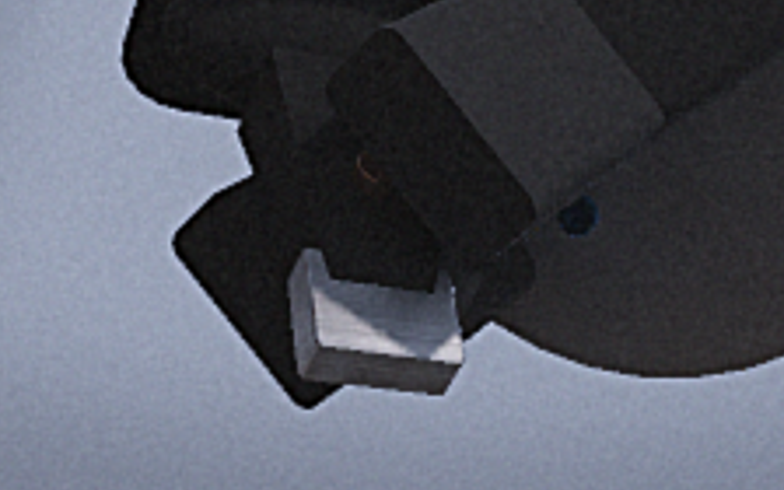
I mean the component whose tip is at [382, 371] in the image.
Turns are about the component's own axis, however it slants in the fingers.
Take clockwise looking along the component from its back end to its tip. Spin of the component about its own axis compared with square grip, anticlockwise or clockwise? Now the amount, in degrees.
20° clockwise
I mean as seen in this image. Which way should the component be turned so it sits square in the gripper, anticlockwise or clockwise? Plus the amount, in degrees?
20° clockwise
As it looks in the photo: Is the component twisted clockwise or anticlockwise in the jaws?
anticlockwise
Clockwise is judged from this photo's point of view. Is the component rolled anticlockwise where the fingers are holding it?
yes
